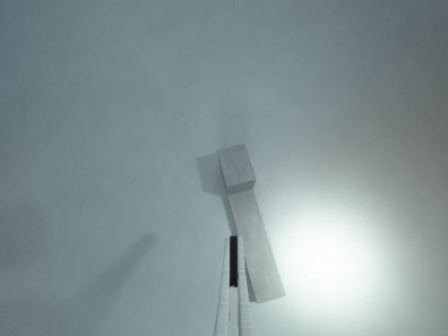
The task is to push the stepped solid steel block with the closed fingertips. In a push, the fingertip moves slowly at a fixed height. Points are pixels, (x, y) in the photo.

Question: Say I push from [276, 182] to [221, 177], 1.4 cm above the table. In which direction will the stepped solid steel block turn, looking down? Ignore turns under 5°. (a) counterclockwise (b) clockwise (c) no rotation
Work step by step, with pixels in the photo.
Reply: In the photo, it goes mostly left.
The center of mass is at [243, 203].
The push's line passes above the center of mass.
Pushing left, above the center of mass, turns it counterclockwise.
Answer: a
